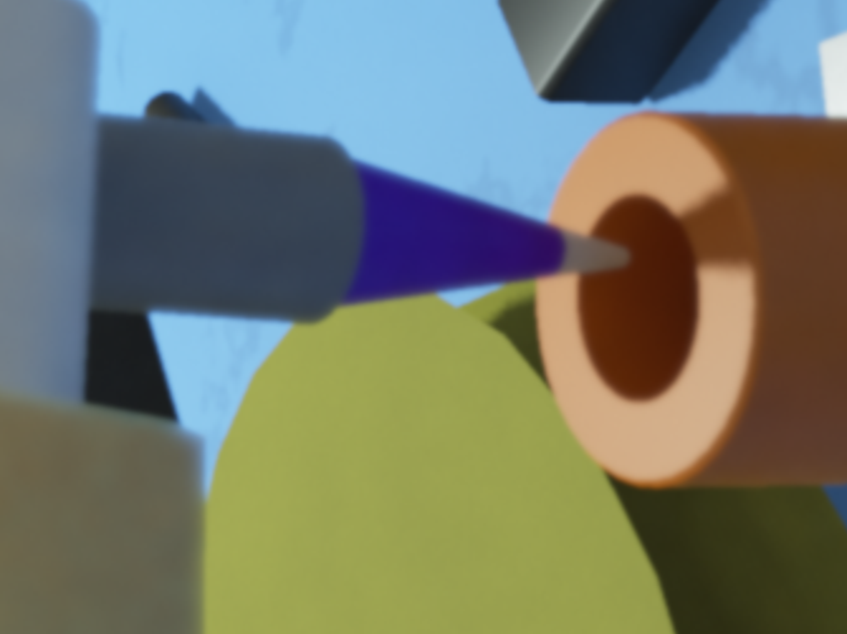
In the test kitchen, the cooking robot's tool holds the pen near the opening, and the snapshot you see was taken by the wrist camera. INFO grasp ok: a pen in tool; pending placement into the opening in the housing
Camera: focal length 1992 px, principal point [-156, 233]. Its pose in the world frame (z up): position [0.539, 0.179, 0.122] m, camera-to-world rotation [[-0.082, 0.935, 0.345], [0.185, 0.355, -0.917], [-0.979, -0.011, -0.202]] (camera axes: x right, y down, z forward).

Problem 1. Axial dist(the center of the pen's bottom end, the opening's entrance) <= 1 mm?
Yes
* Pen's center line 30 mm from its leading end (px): [170, 217]
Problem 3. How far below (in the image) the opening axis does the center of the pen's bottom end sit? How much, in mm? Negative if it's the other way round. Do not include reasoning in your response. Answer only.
-2.4
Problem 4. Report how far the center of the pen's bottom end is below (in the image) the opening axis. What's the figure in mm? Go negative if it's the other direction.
-2.4
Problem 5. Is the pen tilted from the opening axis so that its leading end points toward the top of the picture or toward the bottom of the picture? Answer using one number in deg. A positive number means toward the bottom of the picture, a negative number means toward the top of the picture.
3.8
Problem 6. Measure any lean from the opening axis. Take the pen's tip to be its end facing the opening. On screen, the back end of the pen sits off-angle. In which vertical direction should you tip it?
Down
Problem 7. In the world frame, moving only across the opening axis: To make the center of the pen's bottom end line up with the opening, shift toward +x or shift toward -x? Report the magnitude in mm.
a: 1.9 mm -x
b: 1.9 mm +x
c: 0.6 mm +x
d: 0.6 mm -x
b
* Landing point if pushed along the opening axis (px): [626, 257]
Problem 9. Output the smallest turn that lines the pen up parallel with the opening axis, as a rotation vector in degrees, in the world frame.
[3, 5, 0]
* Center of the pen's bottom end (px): [623, 257]
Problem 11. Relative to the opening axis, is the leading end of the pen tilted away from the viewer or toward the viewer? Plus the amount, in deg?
Away, 4.8 deg
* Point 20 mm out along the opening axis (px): [324, 296]
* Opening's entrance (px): [635, 298]
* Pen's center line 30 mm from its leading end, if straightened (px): [151, 252]
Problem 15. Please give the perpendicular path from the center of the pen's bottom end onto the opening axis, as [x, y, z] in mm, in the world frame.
[1.9, 1.8, 0.0]
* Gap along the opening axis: 0.2 mm
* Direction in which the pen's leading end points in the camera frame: [0.96, 0.08, 0.28]
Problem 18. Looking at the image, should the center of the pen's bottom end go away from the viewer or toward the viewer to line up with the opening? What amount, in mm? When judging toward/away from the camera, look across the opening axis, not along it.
Toward, 0.9 mm
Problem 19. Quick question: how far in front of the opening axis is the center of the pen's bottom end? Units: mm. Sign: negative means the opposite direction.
-0.9
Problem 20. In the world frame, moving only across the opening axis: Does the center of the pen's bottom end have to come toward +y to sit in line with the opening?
Yes
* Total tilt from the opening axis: 6.2 deg
